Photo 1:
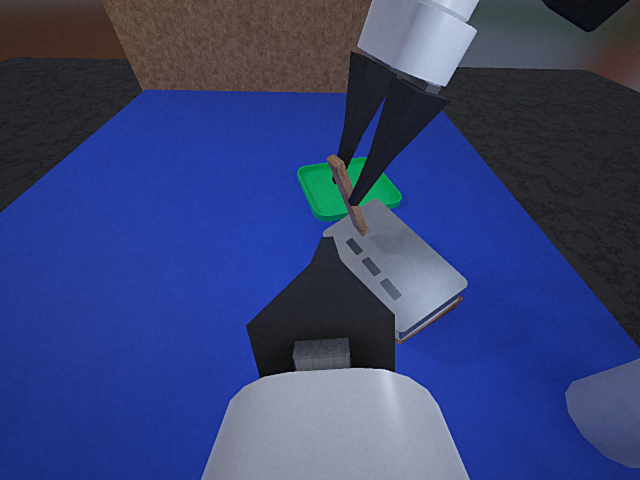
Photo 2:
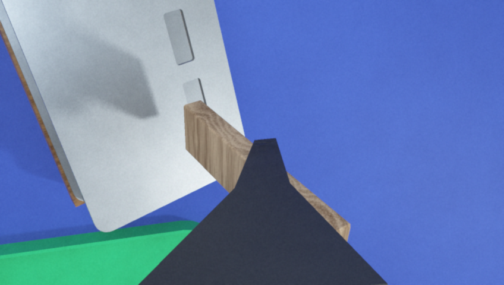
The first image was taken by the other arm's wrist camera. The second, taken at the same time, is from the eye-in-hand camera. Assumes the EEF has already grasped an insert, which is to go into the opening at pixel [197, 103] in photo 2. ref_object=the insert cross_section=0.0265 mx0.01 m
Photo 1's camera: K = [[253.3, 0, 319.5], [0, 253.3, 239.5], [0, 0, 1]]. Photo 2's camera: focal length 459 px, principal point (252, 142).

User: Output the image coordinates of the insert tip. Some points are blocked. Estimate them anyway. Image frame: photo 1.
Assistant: (361, 229)
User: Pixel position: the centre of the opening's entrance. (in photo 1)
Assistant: (354, 246)
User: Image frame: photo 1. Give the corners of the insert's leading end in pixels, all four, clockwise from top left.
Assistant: (354, 226), (359, 223), (368, 233), (363, 236)
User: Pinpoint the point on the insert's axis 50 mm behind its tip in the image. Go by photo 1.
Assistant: (349, 199)
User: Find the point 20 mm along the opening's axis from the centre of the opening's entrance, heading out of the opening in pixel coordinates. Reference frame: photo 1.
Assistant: (352, 238)
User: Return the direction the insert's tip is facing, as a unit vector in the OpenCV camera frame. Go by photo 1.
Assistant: [0.38, 0.67, 0.64]
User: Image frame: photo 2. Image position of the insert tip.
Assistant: (192, 124)
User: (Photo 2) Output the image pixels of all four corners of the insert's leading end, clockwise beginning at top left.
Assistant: (184, 105), (199, 101), (200, 142), (186, 147)
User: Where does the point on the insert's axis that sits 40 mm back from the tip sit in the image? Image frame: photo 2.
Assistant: (237, 166)
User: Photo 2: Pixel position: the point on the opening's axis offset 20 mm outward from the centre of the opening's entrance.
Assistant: (214, 110)
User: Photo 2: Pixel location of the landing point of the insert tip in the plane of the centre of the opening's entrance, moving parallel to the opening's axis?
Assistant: (172, 114)
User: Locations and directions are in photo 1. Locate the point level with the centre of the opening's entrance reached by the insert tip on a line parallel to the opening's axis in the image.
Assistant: (363, 239)
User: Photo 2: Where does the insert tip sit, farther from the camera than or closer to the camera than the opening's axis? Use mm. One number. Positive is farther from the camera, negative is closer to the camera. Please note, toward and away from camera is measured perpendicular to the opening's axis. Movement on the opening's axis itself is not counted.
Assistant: -11.1
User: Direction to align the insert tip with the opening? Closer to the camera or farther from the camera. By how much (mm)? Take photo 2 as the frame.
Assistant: farther, 11.1 mm
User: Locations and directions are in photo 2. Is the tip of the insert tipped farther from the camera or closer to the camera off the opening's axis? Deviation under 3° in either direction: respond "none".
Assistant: closer
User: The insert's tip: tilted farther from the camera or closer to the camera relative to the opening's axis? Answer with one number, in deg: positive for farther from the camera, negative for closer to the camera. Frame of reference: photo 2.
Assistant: -11
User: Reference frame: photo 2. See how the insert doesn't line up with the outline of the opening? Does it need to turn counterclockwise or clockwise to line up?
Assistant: counterclockwise
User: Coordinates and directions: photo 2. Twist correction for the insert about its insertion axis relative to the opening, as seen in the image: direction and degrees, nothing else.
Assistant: counterclockwise 6°
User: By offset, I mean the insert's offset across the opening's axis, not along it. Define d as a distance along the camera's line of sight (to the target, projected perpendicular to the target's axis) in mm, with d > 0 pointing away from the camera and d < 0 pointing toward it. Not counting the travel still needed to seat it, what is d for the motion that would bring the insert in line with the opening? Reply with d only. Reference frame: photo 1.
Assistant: -6.9
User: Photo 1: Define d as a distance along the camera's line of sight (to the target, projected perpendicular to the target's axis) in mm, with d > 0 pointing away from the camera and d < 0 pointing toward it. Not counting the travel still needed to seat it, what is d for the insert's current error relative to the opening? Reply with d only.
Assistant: 6.9
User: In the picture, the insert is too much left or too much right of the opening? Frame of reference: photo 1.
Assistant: Too much right
